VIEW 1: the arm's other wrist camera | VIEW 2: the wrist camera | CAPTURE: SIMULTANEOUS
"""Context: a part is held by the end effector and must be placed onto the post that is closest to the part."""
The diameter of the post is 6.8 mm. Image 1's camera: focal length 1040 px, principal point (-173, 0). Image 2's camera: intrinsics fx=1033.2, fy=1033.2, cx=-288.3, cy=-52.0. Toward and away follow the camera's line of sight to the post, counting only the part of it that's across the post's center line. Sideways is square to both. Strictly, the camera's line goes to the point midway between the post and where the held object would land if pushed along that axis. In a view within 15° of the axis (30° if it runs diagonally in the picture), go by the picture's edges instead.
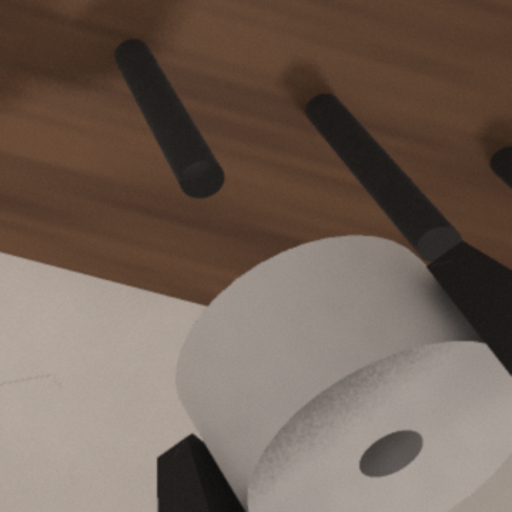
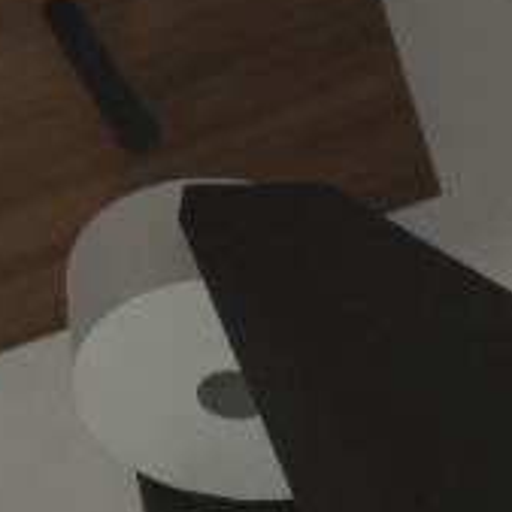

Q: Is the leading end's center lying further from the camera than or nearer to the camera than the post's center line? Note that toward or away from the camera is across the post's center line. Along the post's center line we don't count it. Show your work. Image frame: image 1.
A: Image 1: leading end at (302, 340), post at (202, 179)
Image 2: leading end at (209, 285), post at (139, 134)
Let g be the gap along the axis, d the offset away from image 1's camera, and s the offset to the right in image 1
s ≈ 1.1 mm
In image 1 it looks 22.3 mm out along the axis: 0.6 g + 0.8 d = 22.3
In image 2 it looks 19.6 mm out along the axis: 0.61 g - 0.59 d + 0.52 s = 19.6
Solving: g = 33.7 mm, d = 2.6 mm
=> further
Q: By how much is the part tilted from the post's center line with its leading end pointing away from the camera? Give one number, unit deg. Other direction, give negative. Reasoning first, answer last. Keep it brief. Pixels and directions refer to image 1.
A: Leading end at (302, 340)
10 mm back along its center line: (352, 404)
If it were straight, that would be at (337, 399)
The difference has a component of 12.9 px further from the camera
At about 6.59 px/mm, that's 12.9 / 6.59 = 2.0 mm
Its rear end leans asin(2.0 / 10) = 12° that way, so its leading end points nearer to the camera
=> -12
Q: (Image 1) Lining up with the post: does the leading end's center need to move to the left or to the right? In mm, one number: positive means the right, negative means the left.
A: -1.1
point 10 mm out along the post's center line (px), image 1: (223, 217)
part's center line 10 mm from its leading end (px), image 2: (223, 348)
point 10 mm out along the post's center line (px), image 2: (163, 172)
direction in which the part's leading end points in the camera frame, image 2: [0.25, -0.44, 0.86]
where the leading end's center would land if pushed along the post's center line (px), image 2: (120, 136)
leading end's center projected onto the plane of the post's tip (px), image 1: (215, 189)
